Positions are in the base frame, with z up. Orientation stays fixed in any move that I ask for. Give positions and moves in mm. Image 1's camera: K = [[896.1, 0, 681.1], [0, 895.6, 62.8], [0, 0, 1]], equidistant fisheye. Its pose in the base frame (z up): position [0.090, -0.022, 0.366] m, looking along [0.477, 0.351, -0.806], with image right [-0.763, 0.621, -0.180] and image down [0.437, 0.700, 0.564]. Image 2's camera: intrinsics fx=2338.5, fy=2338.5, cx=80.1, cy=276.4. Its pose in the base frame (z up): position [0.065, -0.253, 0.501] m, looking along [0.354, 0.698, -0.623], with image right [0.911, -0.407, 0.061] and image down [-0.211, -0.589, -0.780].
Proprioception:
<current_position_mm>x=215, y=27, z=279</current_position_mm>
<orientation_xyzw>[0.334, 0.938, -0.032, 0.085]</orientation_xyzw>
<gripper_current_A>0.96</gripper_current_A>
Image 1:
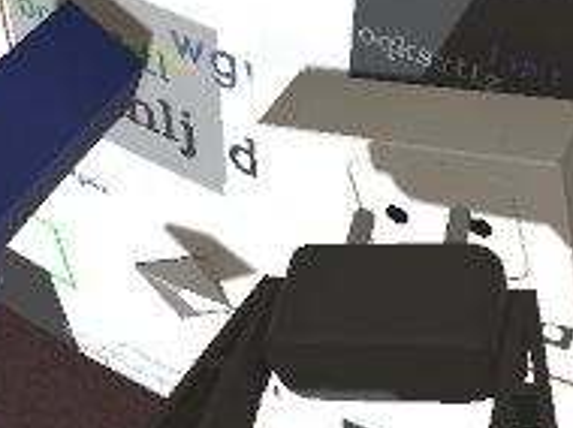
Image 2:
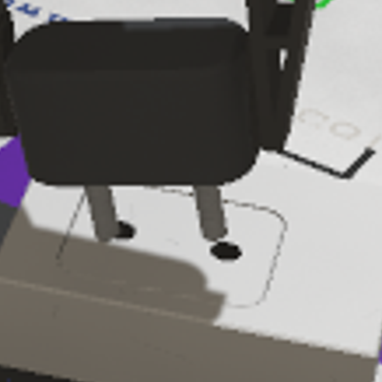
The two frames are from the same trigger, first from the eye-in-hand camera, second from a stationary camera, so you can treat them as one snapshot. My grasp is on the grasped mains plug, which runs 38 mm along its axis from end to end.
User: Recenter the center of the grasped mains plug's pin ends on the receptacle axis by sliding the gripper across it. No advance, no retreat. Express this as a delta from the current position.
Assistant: x=7, y=8, z=0
